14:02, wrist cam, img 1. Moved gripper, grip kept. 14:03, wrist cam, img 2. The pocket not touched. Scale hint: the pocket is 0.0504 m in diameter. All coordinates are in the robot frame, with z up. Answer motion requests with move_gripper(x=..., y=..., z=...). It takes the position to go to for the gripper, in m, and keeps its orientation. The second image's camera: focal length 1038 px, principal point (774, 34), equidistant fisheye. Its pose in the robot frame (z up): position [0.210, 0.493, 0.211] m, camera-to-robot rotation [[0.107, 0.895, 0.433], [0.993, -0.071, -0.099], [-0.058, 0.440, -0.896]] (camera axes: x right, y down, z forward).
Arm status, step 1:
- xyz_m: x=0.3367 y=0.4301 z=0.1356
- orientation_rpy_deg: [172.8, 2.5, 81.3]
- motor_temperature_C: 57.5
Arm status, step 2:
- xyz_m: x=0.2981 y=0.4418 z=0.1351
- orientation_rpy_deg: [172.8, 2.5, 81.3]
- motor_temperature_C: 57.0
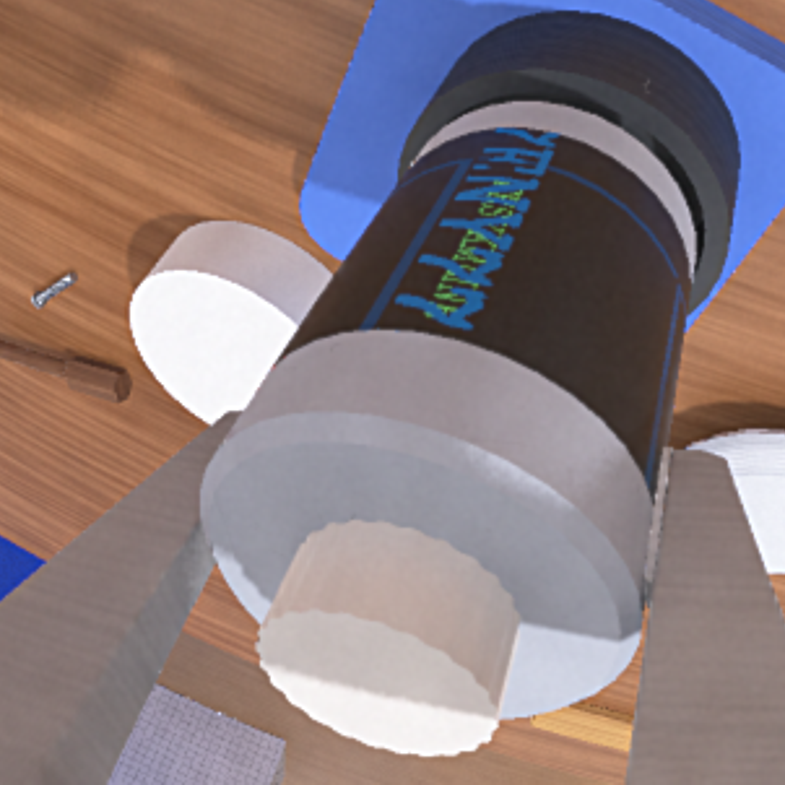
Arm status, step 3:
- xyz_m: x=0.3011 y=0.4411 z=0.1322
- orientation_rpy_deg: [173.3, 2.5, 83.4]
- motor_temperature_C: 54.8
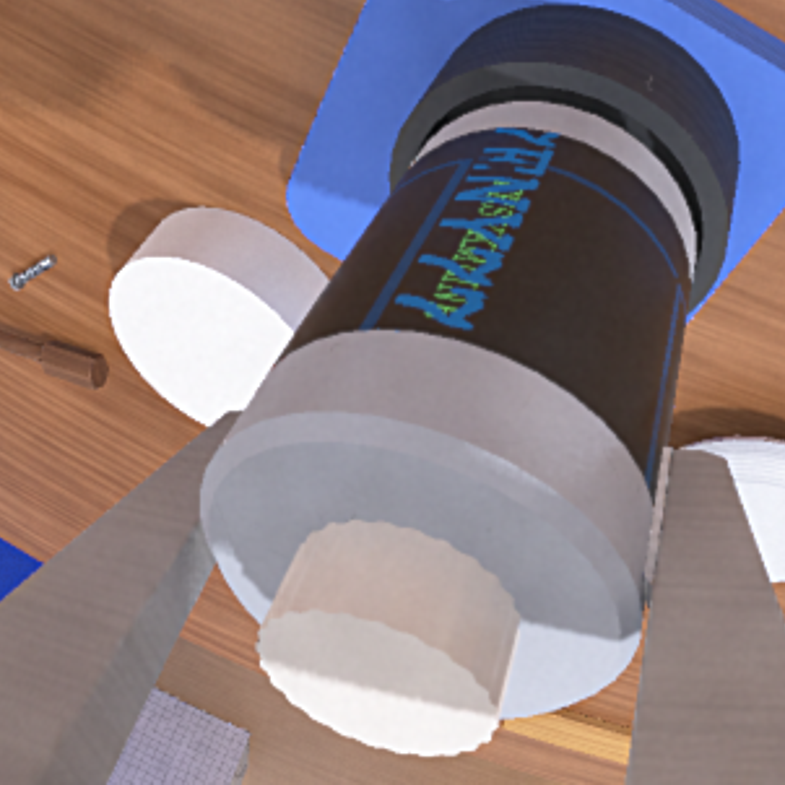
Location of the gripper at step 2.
x=0.2981 y=0.4418 z=0.1351
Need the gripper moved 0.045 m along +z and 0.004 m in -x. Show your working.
Now at x=0.3011 y=0.4411 z=0.1322
Move by x=-0.0040 y=0.0000 z=0.0450
x: 0.3011 - 0.0040 = 0.2971
y: 0.4411 + 0.0000 = 0.4411
z: 0.1322 + 0.0450 = 0.1772
=> move_gripper(x=0.2971, y=0.4411, z=0.1772)
